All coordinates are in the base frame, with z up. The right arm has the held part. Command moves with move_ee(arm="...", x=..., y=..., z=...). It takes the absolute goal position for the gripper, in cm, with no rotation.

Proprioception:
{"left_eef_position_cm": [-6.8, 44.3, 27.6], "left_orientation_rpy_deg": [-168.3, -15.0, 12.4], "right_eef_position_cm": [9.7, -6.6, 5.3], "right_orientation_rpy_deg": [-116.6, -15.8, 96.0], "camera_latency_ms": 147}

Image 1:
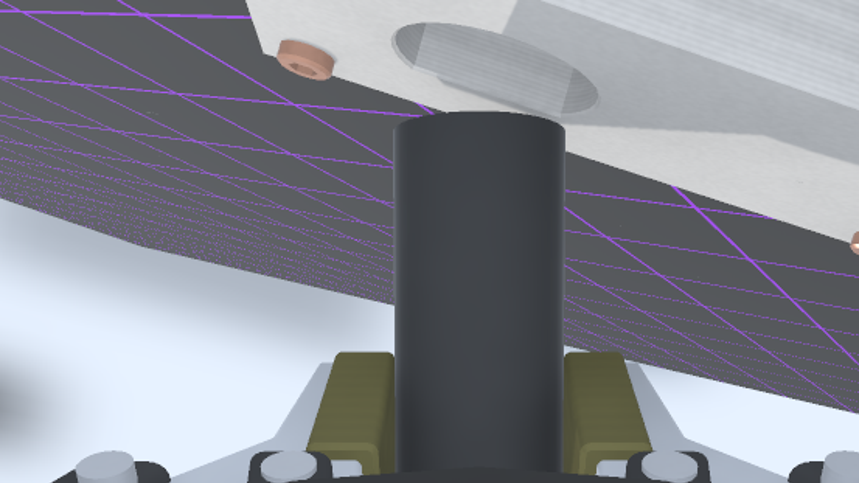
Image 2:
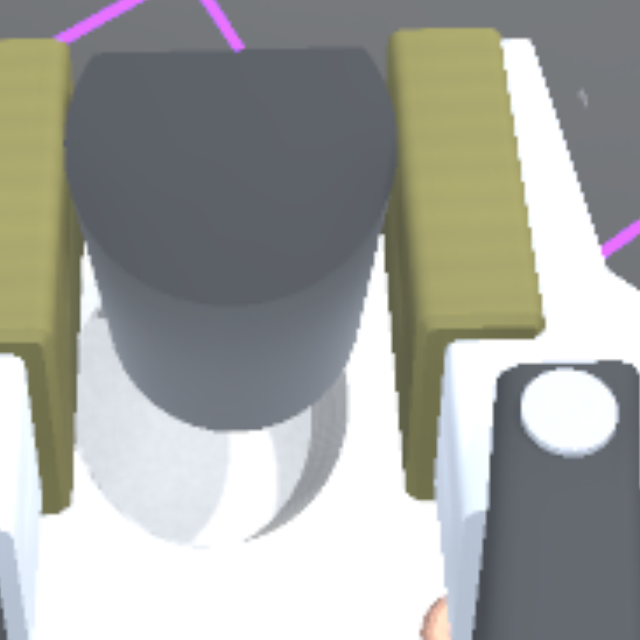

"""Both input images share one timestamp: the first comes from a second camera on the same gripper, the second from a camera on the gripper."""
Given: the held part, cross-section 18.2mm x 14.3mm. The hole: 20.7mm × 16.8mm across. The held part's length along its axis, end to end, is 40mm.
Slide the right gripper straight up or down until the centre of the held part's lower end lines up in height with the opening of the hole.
move_ee(arm="right", x=9.7, y=-6.6, z=4.9)

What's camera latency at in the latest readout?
147 ms

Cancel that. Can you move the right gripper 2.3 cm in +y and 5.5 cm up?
move_ee(arm="right", x=9.7, y=-4.3, z=10.8)
